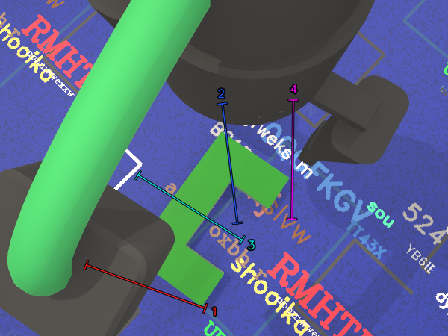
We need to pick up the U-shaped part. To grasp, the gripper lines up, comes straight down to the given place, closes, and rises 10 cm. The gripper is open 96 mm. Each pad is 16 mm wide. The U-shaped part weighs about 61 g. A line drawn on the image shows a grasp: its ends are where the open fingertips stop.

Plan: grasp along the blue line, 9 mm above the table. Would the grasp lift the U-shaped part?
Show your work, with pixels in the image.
Open fingertips: (222, 103) and (237, 223)
Way in: clear.
The fingers overlap it by 4 mm from their tips.
Width at the pads: 48 mm
Once gripped, the pads press on it about 20° from head-on.
Weight: about 61 g
Center of mass: (206, 211), 42 mm horizontally from the middle of where it's gripped
The pads can hold that.
Answer: Yes
